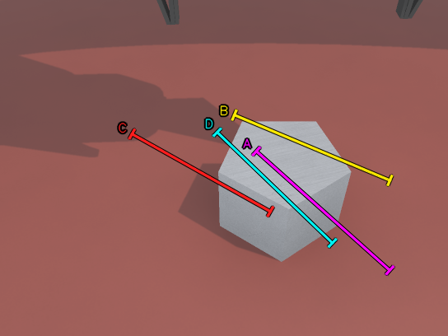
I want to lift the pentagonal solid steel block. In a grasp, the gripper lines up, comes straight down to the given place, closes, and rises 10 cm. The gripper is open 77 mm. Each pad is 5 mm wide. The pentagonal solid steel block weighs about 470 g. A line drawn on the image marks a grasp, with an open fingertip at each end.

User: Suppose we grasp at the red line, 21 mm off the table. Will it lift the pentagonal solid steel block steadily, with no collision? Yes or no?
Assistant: No
